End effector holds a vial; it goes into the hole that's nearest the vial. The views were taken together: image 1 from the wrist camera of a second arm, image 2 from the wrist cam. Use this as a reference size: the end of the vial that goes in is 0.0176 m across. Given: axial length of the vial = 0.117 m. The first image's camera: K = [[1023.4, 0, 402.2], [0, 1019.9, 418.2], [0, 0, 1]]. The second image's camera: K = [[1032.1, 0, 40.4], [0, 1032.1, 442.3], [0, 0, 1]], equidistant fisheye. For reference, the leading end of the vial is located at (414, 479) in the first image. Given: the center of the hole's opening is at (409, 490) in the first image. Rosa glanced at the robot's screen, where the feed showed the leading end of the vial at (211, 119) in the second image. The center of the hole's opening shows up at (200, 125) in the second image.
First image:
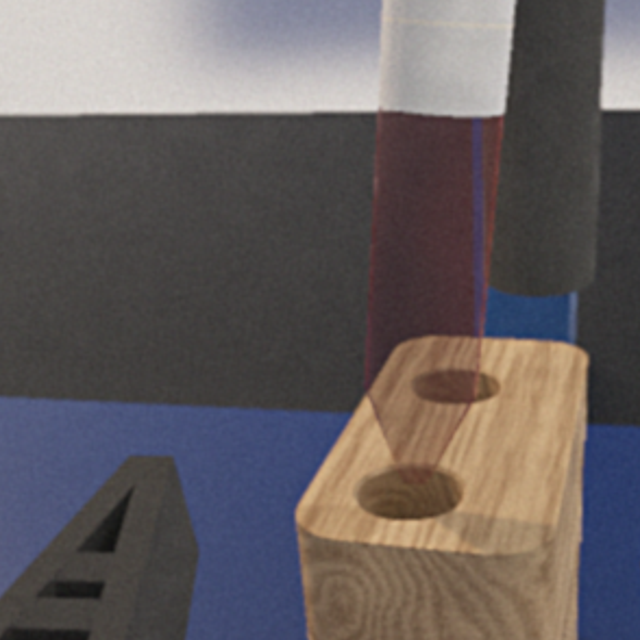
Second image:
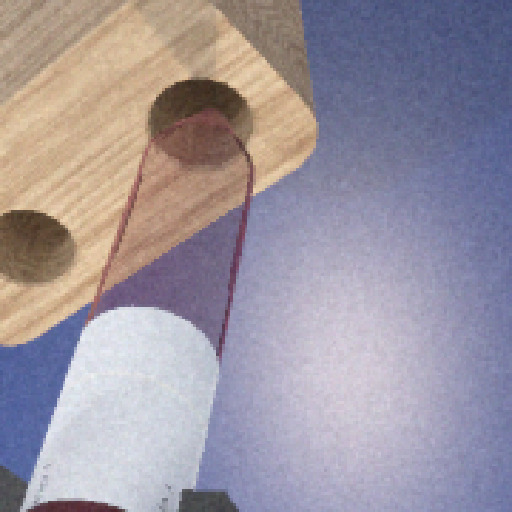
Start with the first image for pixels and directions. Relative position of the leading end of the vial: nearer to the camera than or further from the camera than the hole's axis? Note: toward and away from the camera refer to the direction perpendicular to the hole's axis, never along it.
Nearer
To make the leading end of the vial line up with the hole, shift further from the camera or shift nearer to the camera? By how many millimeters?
4 mm further
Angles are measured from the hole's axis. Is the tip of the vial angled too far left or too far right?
Too far left
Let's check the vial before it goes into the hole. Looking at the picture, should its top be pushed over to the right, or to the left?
Left
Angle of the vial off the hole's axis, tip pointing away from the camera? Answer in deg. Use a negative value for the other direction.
-3.4
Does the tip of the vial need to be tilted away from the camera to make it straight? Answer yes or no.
yes
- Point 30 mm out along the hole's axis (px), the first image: (402, 323)
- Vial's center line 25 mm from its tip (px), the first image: (425, 332)
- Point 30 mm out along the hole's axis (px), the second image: (196, 231)
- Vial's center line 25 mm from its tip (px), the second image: (189, 205)
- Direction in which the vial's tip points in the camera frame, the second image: [0.26, -0.74, 0.62]
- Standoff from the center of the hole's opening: 5 mm
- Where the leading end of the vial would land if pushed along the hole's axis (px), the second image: (211, 105)
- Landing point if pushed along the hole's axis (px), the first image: (415, 503)
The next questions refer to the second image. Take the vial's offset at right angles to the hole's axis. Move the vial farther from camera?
Yes
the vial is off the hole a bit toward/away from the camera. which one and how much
toward, 4 mm
